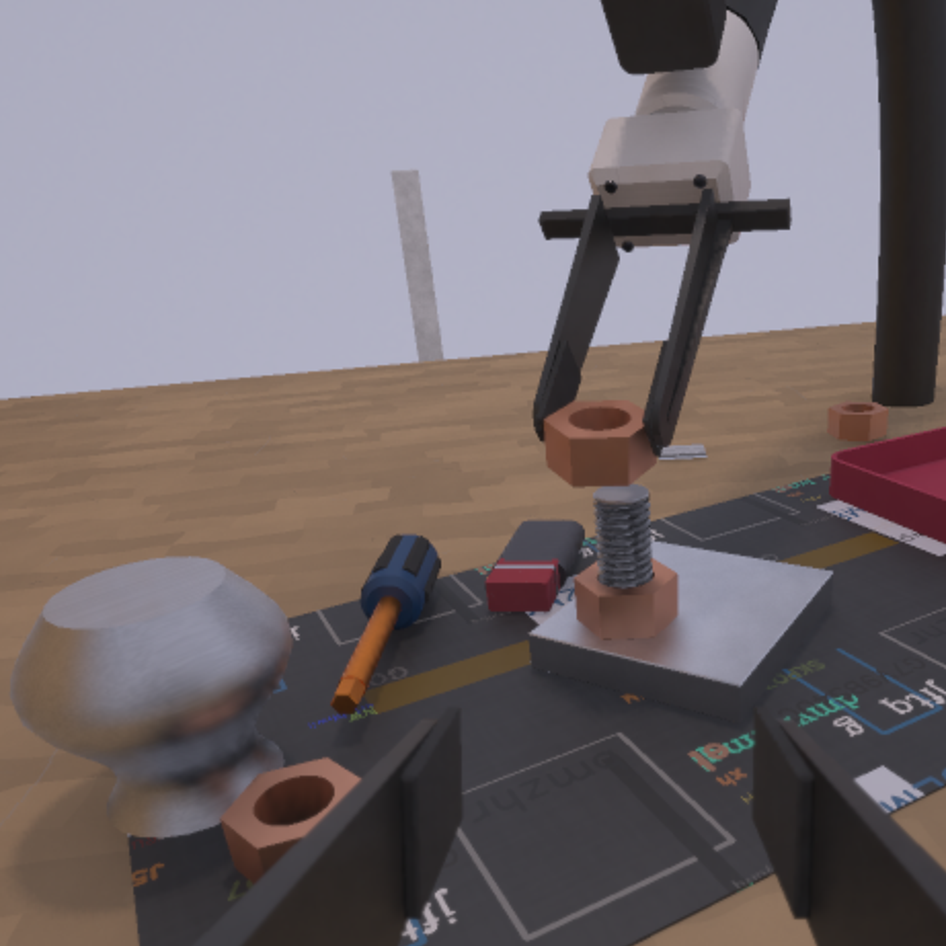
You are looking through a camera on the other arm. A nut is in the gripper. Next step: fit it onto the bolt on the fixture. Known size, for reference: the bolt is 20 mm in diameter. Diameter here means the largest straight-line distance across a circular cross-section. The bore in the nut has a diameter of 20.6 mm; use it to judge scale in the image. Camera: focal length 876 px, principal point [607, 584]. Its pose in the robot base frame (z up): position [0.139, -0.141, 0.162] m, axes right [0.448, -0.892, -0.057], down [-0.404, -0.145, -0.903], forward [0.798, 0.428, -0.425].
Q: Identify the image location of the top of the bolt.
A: [621, 492]
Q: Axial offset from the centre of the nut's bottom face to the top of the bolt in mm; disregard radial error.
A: 9.0 mm
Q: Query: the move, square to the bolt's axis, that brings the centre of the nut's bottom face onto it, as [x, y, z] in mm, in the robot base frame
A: [1.0, -6.4, 0.0]
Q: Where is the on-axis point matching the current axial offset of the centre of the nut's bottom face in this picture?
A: [619, 466]
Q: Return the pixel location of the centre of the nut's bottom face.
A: [601, 465]
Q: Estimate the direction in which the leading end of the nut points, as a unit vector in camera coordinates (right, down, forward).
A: [0.03, 0.84, 0.54]
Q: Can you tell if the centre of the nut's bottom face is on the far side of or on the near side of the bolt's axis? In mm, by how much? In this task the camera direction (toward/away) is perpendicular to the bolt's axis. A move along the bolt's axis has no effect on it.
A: Far side, 2.1 mm
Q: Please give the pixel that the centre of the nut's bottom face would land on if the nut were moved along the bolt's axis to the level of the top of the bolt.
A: [603, 491]
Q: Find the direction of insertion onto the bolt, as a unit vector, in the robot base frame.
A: [0.00, 0.00, -1.00]
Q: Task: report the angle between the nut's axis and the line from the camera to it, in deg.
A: 65 degrees
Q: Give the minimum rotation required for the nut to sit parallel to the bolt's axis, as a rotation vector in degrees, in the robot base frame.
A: [-5, 6, 0]
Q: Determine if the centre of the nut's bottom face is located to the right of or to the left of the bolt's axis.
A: Left
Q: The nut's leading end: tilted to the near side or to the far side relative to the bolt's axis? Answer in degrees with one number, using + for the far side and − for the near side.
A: +7
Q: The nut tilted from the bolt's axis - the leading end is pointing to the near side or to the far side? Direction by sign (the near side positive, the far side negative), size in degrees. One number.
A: -7
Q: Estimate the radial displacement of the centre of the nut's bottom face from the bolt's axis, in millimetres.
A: 6.5 mm
